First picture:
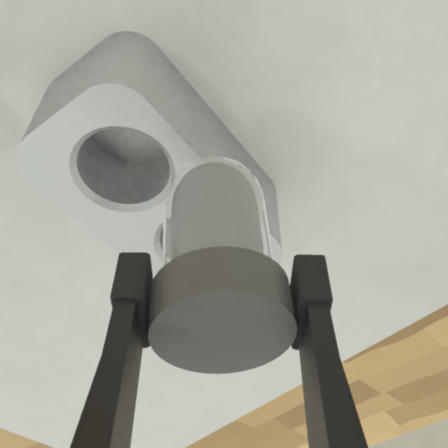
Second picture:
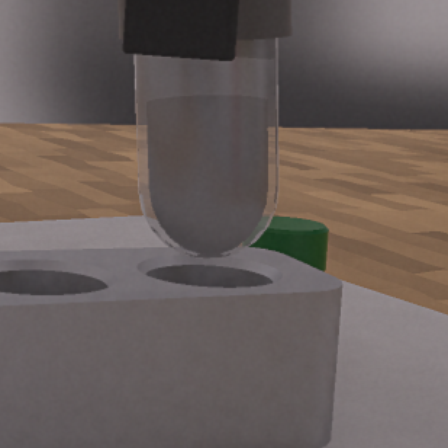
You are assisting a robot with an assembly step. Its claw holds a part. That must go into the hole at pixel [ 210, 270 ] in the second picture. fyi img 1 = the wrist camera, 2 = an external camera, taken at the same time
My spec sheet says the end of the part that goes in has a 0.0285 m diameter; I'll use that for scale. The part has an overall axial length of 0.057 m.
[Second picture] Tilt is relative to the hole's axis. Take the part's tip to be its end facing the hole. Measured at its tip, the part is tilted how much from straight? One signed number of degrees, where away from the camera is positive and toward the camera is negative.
+2.7°

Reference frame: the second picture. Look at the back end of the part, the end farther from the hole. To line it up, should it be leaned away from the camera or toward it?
Away

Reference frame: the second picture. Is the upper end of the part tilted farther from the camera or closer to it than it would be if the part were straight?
closer

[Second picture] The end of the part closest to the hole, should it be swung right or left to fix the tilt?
It should be swung left.

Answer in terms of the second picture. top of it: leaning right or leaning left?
left

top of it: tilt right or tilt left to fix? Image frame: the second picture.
right

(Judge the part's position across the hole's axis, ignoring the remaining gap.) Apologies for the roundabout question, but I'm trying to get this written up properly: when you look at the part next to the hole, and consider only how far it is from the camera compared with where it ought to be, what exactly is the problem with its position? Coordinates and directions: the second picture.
It's too close to the camera

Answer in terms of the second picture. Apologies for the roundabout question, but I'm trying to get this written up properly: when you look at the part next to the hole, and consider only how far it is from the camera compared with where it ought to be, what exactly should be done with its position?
Move it farther from the camera

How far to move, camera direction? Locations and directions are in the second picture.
29.6 mm away from the camera.
